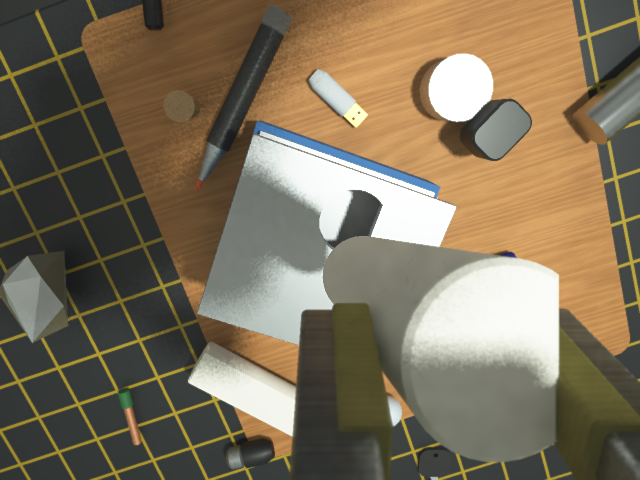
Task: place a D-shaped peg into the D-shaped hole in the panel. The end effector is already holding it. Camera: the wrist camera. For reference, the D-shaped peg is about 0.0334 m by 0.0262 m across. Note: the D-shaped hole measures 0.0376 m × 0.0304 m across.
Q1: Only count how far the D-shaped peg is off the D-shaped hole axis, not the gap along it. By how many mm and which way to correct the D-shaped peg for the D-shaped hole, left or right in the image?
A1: 2.9 mm right

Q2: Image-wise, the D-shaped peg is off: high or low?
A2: Low

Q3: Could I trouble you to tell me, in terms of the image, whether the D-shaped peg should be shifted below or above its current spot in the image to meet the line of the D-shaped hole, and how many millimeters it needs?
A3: Above, 7.4 mm

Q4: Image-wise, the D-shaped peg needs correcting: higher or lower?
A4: Higher

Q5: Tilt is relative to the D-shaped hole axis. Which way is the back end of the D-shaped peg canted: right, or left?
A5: It's canted right.

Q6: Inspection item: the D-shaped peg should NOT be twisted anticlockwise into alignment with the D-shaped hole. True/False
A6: True

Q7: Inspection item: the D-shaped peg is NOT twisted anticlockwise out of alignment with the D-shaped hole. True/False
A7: False

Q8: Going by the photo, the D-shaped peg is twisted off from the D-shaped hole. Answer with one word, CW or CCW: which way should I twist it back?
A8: CW

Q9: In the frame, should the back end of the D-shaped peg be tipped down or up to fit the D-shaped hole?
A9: down

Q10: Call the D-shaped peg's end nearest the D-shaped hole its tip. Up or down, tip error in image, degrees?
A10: Down 12.3°
